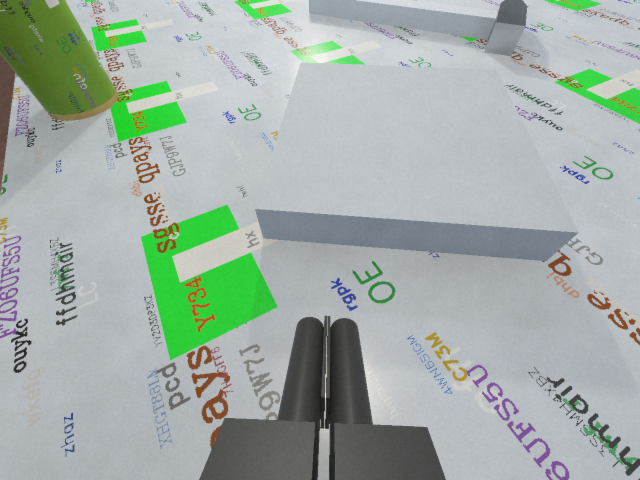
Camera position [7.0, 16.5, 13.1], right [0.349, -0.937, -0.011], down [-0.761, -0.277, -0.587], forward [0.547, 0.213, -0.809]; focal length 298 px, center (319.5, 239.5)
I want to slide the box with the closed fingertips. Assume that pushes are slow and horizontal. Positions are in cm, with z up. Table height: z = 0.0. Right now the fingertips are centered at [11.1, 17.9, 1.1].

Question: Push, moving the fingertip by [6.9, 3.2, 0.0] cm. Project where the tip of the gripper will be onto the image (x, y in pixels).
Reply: [314, 194]

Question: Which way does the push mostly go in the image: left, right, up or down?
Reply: up

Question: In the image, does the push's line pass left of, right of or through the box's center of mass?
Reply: Left of it

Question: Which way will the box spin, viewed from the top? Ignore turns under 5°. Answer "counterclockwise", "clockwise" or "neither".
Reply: clockwise
